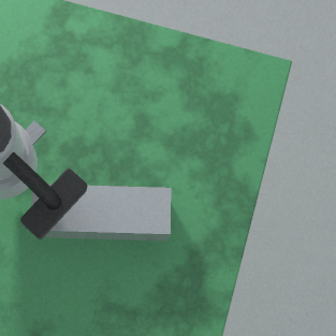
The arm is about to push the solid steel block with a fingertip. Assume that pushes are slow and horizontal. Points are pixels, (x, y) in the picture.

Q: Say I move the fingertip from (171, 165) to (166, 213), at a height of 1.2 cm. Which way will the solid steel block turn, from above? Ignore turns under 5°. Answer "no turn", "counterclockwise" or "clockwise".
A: clockwise
